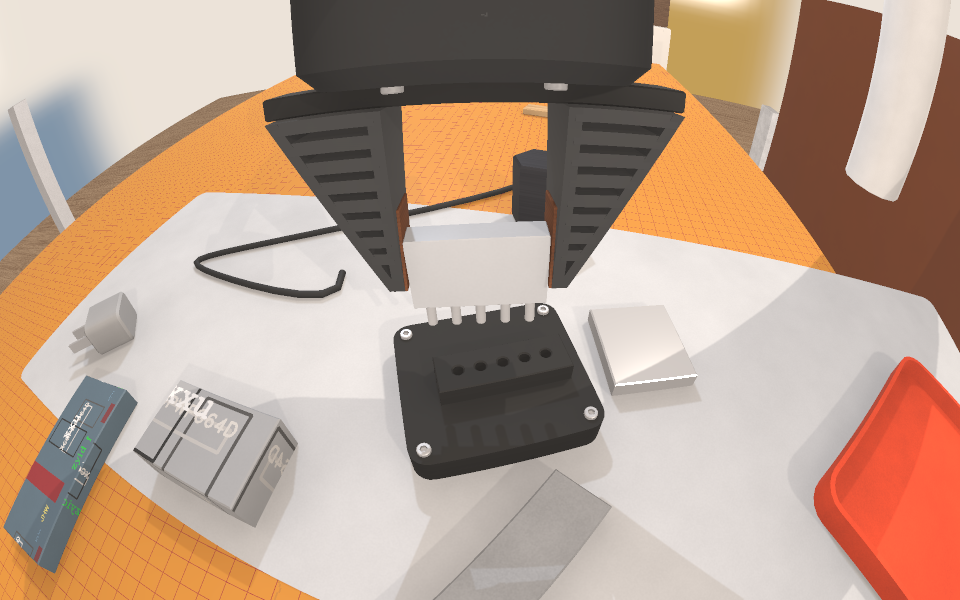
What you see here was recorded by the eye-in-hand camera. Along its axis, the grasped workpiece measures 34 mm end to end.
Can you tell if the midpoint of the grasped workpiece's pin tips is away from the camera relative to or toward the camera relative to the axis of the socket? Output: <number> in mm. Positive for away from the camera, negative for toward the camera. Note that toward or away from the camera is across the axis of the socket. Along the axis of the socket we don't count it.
4.2

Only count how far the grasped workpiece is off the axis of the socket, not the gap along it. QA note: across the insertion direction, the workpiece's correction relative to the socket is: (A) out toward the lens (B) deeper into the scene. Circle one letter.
A

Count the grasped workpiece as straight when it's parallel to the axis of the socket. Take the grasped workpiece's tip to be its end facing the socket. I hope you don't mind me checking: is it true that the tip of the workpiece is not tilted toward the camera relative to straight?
No

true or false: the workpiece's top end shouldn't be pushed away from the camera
true

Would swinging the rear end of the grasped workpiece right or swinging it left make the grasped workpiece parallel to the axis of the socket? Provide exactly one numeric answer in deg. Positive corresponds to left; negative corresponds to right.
-1

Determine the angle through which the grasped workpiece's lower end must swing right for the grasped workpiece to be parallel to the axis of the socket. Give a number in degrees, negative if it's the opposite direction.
-1

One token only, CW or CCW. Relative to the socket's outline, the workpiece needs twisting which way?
CCW

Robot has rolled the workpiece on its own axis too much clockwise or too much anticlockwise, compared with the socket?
clockwise
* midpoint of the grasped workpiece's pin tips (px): (481, 320)
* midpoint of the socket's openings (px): (502, 361)
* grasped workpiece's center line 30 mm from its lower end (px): (476, 243)
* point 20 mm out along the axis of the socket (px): (503, 321)
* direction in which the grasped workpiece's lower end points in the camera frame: [0.04, 0.77, 0.64]
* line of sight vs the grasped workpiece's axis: 48°
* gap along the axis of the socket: 16.3 mm
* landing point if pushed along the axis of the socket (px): (482, 352)
